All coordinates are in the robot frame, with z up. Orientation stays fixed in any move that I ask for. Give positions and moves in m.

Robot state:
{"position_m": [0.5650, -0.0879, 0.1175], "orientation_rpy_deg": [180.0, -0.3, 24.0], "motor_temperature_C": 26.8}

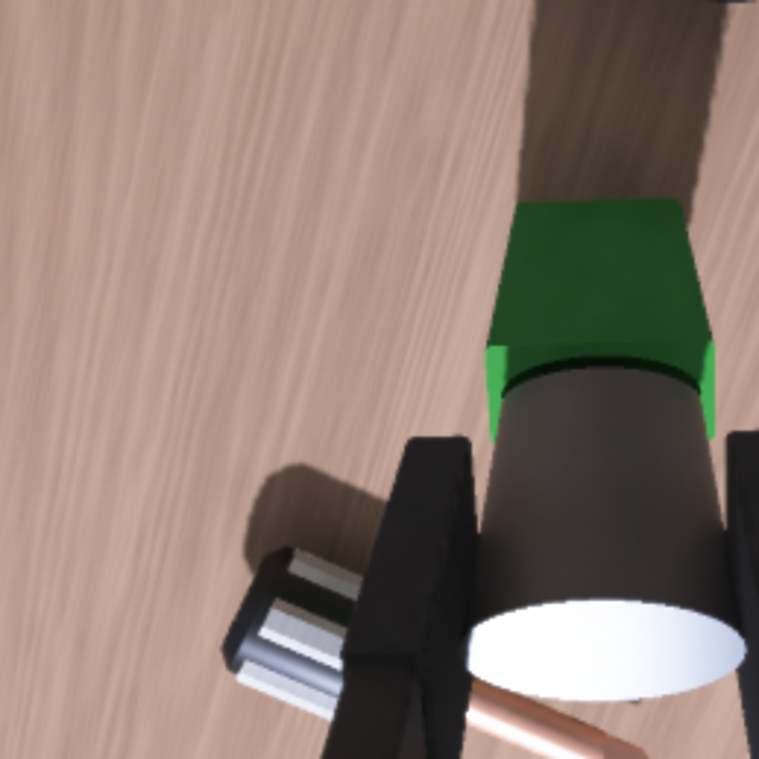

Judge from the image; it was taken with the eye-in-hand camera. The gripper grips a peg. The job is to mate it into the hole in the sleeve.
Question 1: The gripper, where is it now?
[0.5650, -0.0879, 0.1175]
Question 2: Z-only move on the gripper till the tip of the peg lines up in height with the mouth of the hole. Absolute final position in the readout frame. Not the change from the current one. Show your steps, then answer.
Now at [0.5650, -0.0879, 0.1175]
Move by [0.0000, 0.0000, -0.0031]
x: 0.5650 + 0.0000 = 0.5650
y: -0.0879 + 0.0000 = -0.0879
z: 0.1175 - 0.0031 = 0.1144
Final answer: [0.5650, -0.0879, 0.1144]
